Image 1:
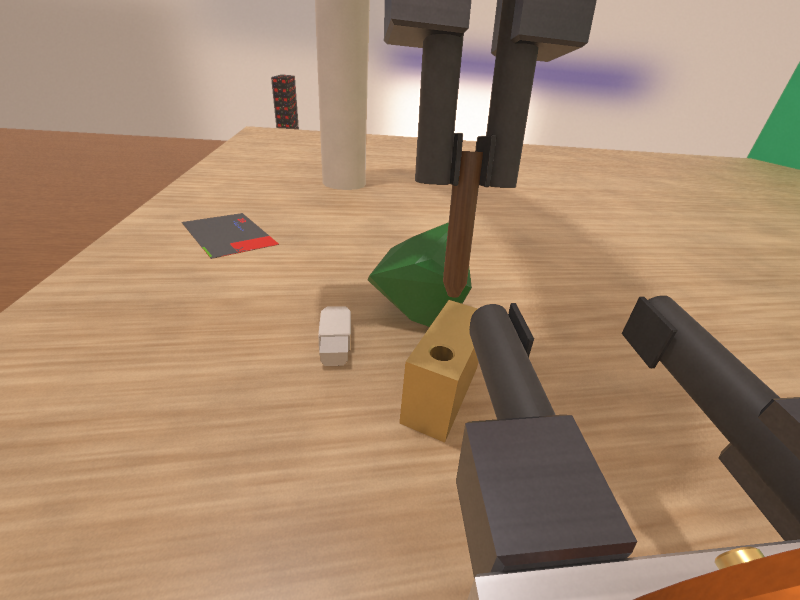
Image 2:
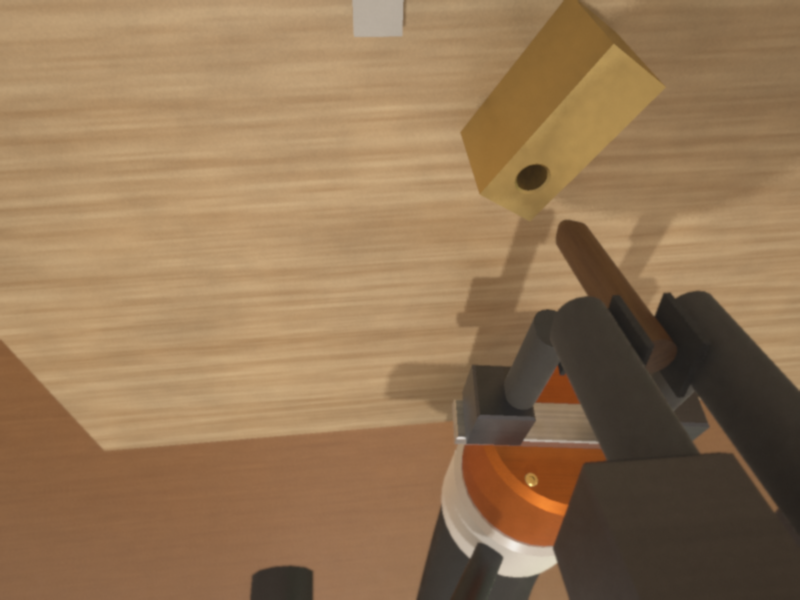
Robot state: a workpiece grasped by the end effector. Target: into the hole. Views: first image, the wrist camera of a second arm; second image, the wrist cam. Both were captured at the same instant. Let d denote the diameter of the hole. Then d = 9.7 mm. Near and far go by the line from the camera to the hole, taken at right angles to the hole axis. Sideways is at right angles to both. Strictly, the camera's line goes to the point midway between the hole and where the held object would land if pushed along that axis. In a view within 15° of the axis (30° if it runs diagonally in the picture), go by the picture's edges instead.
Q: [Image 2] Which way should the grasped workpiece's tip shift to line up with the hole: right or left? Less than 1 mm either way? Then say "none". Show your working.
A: Tip at [565, 226], hole at [532, 179]
Gap along the axis ≈ 26.0 mm
Pushed straight in, it lands at [540, 171]
Its miss has a component of 9.9 px right
Scale that way ≈ 3.44 px/mm
Offset = 9.9 / 3.44 = 2.9 mm
Answer: Left
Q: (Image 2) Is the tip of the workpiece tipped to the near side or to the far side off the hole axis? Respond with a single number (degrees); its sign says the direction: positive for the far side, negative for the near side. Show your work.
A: If it were straight, the workpiece would be seen about 45° from end-on
It's seen about 37° from end-on
Its tail end leans 45 - 37 = 8° to the near side, so its tip points to the far side
Answer: 8
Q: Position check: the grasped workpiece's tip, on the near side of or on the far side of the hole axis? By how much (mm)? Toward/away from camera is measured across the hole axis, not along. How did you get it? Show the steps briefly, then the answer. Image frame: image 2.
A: Image 2: tip at [565, 226], hole at [532, 179]
Image 1: tip at [453, 295], hole at [441, 352]
Let g be the gap along the axis, d the offset away from image 2's camera, and s the offset to the right in image 2
s ≈ 2.9 mm
In image 2 it looks 15.3 mm out along the axis: 0.63 g + 0.77 d - 0.01 s = 15.3
In image 1 it looks 22.1 mm out along the axis: 0.77 g - 0.41 d + 0.48 s = 22.1
Solving: g = 26.1 mm, d = -1.5 mm
Answer: Near side, 1.5 mm
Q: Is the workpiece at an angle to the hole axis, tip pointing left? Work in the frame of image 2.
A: Yes
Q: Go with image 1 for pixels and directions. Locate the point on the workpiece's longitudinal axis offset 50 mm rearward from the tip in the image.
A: [468, 155]
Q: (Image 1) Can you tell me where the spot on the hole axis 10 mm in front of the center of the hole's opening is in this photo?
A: [445, 332]
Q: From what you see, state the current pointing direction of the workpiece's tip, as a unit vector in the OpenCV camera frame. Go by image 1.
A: [-0.06, 0.92, 0.39]
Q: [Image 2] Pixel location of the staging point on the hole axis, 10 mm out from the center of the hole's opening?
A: [541, 199]
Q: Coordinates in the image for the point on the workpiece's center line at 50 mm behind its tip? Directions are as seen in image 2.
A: [650, 352]
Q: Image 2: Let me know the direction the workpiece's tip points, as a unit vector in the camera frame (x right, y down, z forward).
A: [-0.09, -0.61, 0.79]
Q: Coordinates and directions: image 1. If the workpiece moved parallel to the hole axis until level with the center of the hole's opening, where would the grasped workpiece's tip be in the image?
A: [444, 347]
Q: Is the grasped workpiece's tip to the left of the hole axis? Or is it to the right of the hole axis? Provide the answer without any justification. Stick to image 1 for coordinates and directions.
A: Right
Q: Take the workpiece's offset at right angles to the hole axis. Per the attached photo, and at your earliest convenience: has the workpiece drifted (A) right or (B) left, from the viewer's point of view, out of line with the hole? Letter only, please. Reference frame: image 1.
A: A
